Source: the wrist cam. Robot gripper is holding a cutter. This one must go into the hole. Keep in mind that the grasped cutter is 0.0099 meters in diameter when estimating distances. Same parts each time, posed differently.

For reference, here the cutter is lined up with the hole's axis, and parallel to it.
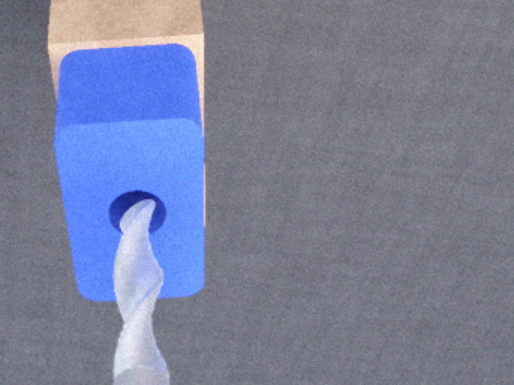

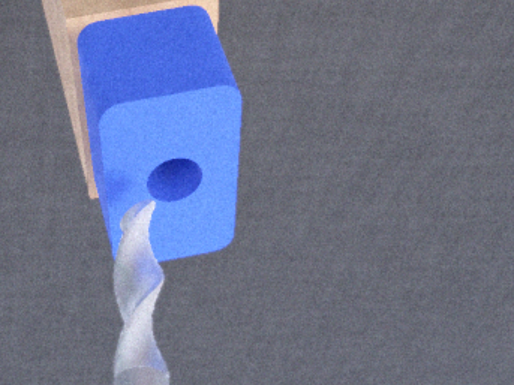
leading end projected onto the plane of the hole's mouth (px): [129, 188]

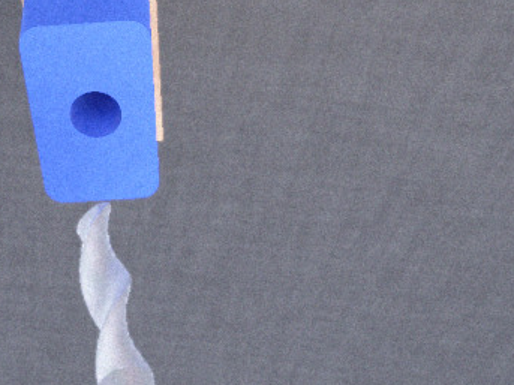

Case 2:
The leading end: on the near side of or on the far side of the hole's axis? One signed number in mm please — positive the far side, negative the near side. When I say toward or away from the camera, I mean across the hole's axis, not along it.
0
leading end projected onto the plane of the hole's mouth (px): [95, 113]

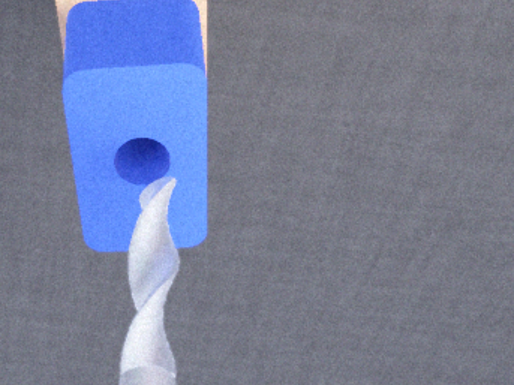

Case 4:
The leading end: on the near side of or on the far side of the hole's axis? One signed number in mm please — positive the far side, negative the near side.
-3
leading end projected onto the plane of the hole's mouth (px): [155, 149]

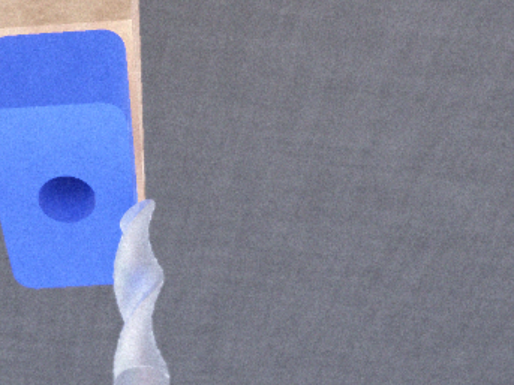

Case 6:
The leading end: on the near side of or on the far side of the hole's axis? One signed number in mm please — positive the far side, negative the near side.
+1
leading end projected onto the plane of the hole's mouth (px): [137, 205]

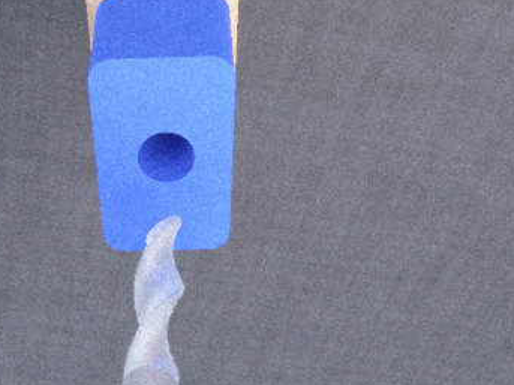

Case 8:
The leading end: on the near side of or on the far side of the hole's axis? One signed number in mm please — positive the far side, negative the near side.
+10
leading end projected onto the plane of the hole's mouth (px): [164, 197]
